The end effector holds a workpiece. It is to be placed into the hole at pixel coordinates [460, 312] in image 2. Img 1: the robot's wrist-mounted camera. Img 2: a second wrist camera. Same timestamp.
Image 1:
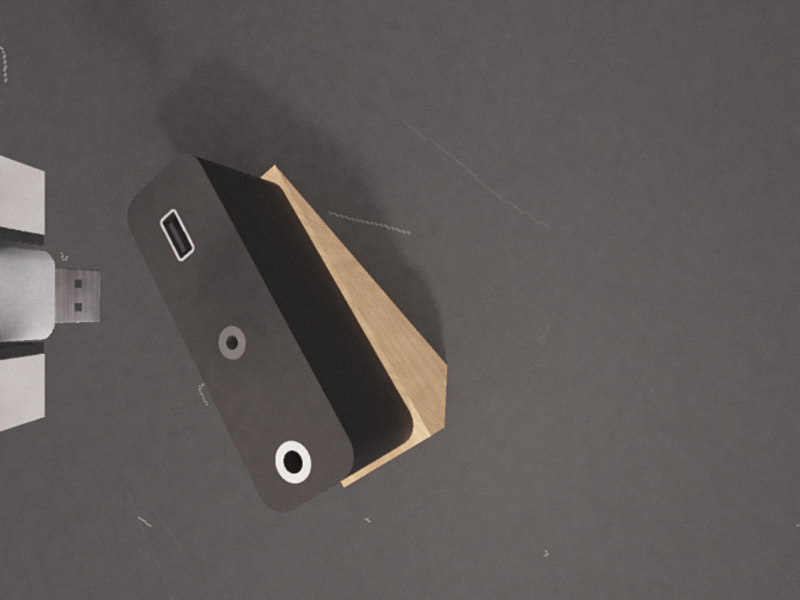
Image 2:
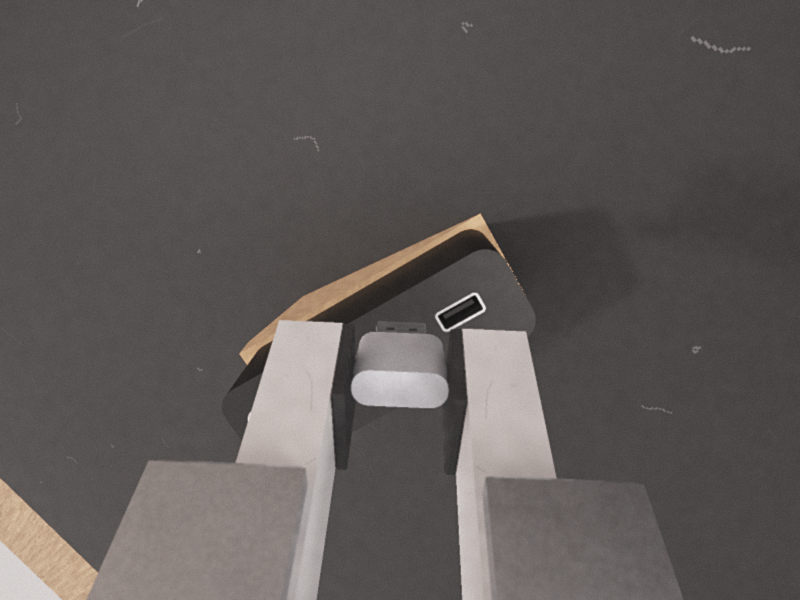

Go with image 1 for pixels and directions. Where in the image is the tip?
(93, 295)

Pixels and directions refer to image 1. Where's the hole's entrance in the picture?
(177, 235)

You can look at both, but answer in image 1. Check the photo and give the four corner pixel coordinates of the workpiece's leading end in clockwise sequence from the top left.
(87, 270), (100, 270), (100, 321), (86, 321)

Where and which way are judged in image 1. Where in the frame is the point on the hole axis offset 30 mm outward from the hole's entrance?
(76, 219)

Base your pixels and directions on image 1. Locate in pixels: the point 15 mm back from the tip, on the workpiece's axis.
(30, 294)

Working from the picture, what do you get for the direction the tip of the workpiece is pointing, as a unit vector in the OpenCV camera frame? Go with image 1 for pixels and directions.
[0.39, 0.01, 0.92]

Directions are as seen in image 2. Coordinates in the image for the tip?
(401, 330)

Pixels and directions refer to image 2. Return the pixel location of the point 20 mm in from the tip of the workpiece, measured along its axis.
(400, 360)

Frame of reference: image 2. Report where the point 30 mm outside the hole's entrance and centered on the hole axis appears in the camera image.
(471, 349)

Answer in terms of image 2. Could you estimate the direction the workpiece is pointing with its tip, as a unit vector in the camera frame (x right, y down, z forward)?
[0.01, -0.27, 0.96]

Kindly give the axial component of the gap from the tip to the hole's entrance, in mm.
24.0

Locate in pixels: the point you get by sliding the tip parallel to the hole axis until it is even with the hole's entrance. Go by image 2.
(402, 303)

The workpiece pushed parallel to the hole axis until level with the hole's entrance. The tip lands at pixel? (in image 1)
(171, 297)

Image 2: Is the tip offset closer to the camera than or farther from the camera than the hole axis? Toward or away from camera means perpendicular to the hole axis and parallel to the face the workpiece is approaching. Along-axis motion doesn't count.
Closer

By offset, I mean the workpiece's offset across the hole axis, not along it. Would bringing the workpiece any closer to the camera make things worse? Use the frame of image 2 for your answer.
Yes

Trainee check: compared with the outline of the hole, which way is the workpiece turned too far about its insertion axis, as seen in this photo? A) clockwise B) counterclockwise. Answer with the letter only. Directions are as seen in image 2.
A
